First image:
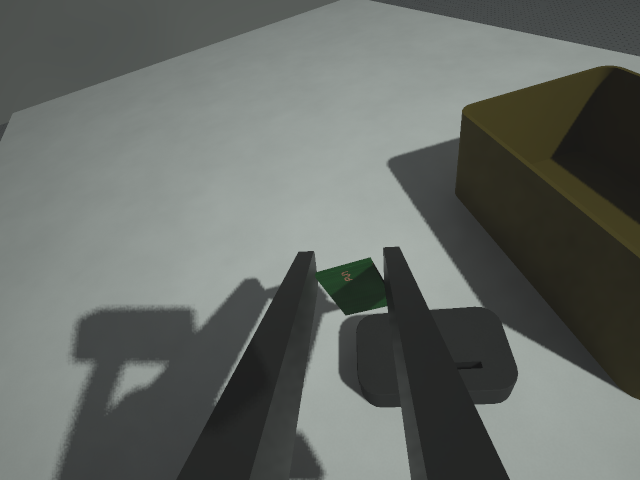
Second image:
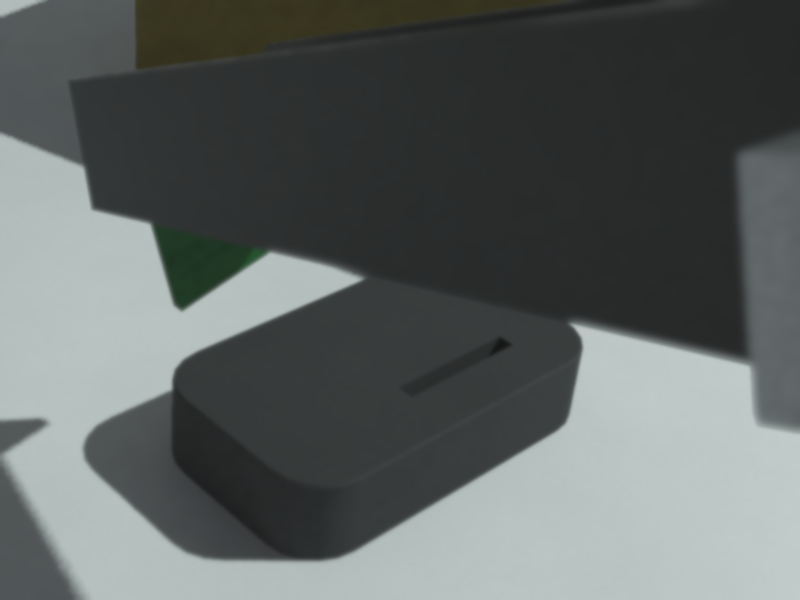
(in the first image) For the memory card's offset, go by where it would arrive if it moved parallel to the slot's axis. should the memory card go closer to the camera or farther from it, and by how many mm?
closer to the camera, 15.2 mm
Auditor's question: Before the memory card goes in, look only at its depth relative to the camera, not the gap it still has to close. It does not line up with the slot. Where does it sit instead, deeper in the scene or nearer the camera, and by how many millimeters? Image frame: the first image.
Deeper in the scene, 15.2 mm
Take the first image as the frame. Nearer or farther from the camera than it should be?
farther
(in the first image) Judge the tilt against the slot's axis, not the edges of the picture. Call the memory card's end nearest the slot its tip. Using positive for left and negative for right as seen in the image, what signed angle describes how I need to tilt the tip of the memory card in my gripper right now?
15°
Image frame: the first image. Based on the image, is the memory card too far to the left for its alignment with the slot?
Yes
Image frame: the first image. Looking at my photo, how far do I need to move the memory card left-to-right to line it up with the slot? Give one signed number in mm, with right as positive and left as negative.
+35.1 mm
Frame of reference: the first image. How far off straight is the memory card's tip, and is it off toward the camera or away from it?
2°, away from the camera
